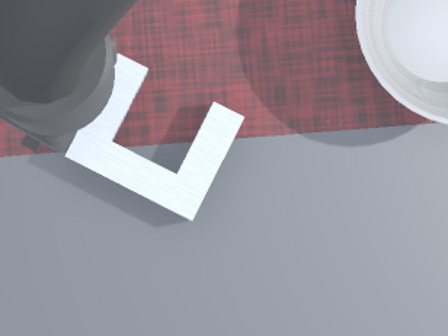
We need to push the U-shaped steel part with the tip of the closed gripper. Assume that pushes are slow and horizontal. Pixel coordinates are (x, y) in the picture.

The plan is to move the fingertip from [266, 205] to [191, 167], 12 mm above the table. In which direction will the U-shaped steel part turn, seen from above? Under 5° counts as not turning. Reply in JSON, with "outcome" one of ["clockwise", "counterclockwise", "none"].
{"outcome": "none"}
